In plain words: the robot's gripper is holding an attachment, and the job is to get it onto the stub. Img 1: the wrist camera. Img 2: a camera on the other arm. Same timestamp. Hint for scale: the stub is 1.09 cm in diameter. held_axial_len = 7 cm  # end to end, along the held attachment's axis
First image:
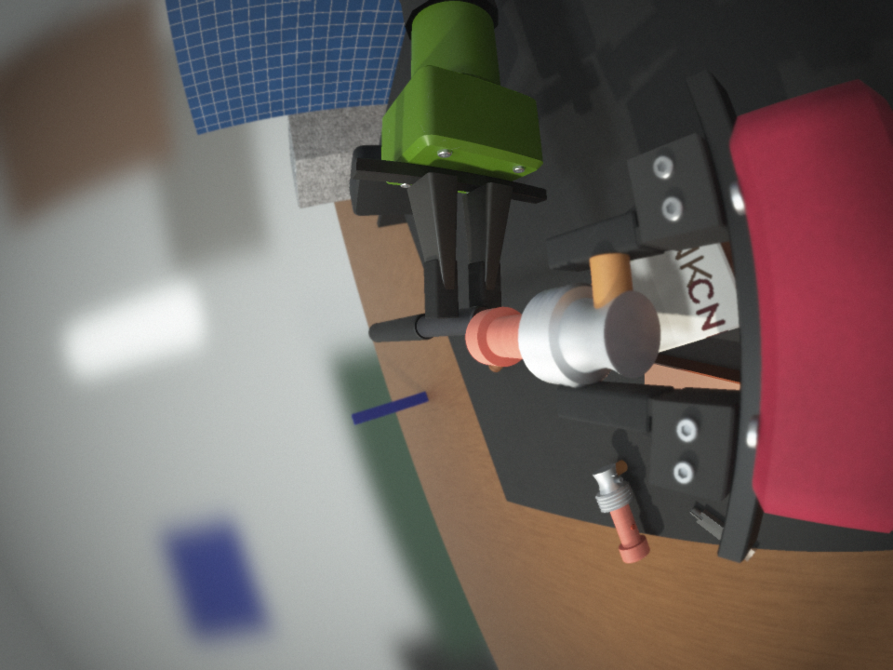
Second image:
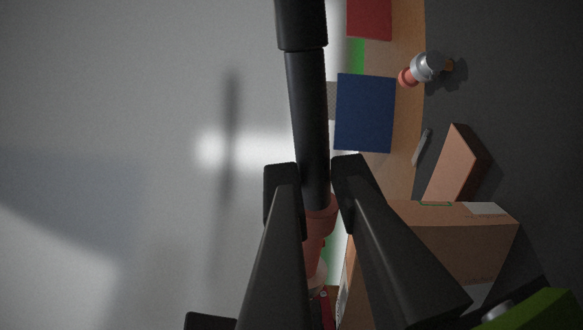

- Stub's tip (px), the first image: [483, 319]
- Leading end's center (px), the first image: [491, 336]
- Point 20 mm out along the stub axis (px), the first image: [516, 315]
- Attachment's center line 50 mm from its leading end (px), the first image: [575, 335]
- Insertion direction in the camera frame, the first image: [-0.46, 0.03, 0.89]
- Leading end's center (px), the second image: [313, 200]
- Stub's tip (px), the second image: [315, 202]
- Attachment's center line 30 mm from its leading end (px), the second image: [305, 251]
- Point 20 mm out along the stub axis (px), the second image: [317, 240]
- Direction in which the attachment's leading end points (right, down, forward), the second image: [0.07, -0.87, -0.48]
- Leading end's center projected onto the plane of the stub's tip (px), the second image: [313, 191]
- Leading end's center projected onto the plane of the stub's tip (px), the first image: [484, 337]
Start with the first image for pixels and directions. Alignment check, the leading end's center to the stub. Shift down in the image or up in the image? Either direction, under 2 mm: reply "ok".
Up
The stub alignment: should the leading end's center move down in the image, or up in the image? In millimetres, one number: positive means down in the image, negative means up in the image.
-7
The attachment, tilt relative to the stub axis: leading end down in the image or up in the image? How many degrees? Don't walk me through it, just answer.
0°
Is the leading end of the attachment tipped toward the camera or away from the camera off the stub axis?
Away
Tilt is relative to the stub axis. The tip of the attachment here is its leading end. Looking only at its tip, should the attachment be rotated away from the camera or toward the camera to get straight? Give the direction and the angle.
Toward the camera, 10°
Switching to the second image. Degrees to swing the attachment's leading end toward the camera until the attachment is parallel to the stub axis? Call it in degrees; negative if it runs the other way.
1
